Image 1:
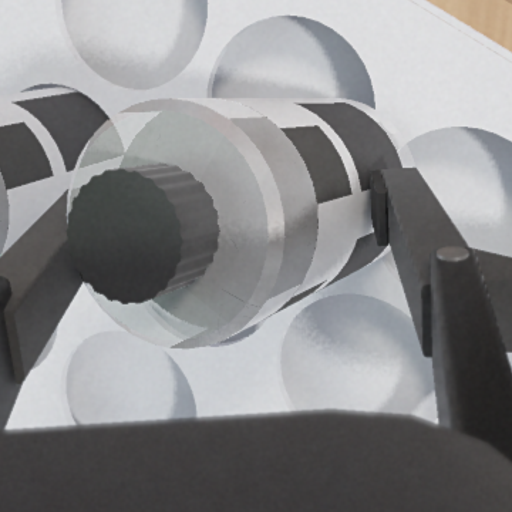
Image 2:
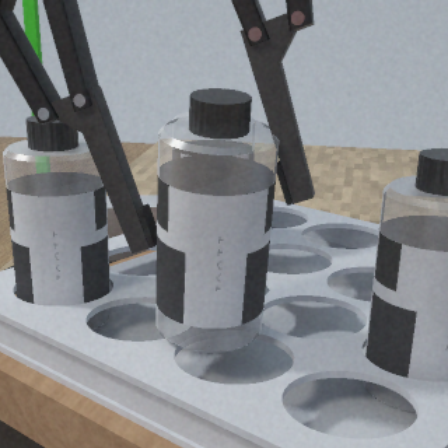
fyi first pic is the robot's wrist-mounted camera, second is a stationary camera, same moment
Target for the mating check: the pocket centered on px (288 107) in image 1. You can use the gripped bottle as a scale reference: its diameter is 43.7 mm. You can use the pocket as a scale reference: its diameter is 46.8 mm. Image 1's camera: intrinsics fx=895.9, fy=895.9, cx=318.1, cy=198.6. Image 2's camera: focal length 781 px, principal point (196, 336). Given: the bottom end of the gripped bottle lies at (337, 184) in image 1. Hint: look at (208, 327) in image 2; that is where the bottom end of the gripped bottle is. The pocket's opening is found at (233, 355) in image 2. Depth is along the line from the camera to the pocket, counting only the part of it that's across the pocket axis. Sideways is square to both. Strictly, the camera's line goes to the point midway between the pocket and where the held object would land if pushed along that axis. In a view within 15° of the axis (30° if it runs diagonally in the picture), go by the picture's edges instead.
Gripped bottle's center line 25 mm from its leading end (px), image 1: (297, 193)
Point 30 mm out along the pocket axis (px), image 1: (240, 122)
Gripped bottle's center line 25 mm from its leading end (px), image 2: (211, 272)
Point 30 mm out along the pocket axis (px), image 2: (236, 283)
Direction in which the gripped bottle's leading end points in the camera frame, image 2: [-0.04, 0.85, 0.52]
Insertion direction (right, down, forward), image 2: [0.00, 0.90, 0.43]
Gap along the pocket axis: 0.24 cm
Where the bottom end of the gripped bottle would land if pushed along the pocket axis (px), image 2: (208, 332)
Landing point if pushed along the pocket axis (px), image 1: (340, 182)

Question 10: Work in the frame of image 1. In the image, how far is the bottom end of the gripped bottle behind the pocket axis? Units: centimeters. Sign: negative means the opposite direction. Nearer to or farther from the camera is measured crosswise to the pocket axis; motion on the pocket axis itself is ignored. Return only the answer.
-0.47

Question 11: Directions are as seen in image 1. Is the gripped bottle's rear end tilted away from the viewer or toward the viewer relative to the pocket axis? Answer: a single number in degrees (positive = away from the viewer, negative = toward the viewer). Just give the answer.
1

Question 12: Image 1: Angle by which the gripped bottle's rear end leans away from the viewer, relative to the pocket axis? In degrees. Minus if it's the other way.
1

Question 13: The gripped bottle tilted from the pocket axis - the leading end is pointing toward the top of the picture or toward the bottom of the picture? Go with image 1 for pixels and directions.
Down

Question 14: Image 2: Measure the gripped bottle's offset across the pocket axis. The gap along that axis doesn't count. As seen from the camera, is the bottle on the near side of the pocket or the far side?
far

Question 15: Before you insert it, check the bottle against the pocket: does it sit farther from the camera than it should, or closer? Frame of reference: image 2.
Farther
